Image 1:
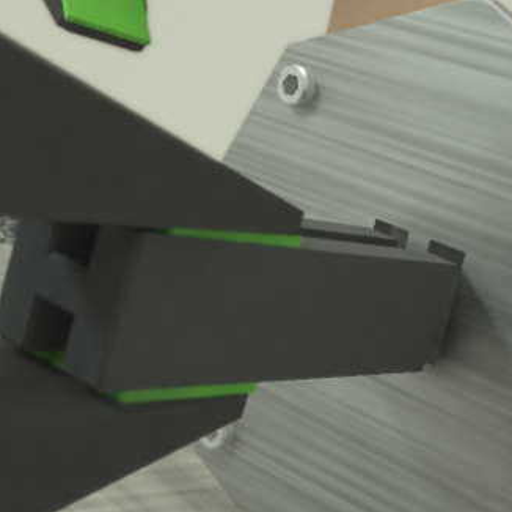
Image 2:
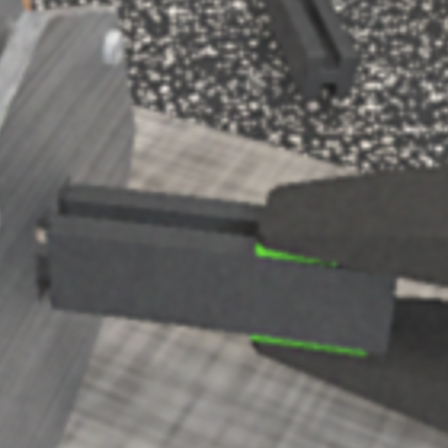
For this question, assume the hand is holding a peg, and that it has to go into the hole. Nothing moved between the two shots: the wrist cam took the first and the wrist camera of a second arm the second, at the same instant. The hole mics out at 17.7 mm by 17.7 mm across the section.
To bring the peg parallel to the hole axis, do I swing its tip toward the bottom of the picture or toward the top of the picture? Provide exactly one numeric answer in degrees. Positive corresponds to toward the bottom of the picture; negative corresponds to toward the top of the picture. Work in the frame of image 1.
-1
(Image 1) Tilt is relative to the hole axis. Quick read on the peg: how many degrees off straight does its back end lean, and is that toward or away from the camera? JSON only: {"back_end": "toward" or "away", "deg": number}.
{"back_end": "toward", "deg": 5}
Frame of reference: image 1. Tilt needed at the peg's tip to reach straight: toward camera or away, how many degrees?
Toward, 5°
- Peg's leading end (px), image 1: (397, 298)
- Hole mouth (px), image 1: (405, 291)
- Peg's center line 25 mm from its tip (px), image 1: (289, 293)
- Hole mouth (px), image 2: (54, 238)
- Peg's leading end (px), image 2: (60, 245)
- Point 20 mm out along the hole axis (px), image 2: (160, 260)
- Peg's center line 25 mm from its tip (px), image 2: (195, 261)
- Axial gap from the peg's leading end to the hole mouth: 1.2 mm
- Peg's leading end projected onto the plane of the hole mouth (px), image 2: (54, 244)
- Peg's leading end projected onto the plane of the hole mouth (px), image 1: (402, 298)
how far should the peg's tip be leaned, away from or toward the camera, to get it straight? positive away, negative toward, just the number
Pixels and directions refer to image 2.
+2°
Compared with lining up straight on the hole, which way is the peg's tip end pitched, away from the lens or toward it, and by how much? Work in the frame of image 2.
Toward the lens, 2°
